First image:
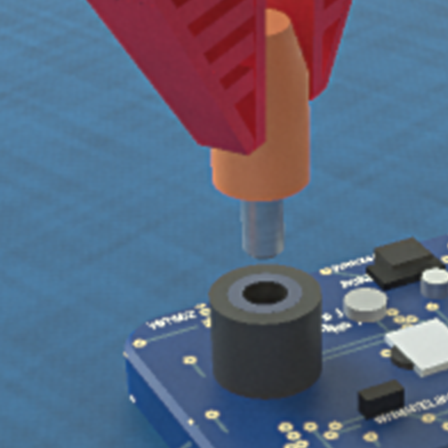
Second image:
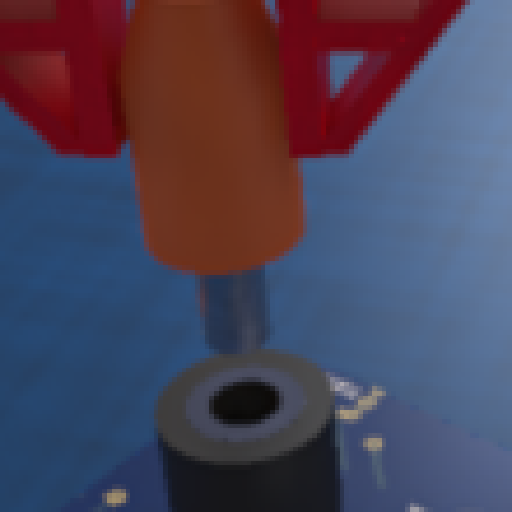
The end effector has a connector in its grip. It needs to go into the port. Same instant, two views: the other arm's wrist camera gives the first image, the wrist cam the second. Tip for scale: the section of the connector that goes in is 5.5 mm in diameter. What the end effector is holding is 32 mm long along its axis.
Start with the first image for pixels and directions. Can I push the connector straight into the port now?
Yes. It's lined up and straight, so guide it straight in.
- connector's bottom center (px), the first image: (263, 251)
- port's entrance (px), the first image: (265, 293)
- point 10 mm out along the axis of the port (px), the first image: (263, 227)
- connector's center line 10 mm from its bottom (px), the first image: (261, 184)
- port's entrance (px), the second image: (245, 403)
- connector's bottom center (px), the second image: (239, 342)
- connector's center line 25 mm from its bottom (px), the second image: (206, 67)
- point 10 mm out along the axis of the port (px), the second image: (234, 306)
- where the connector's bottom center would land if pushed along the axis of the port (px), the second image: (246, 402)
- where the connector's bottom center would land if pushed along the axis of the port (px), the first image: (265, 293)
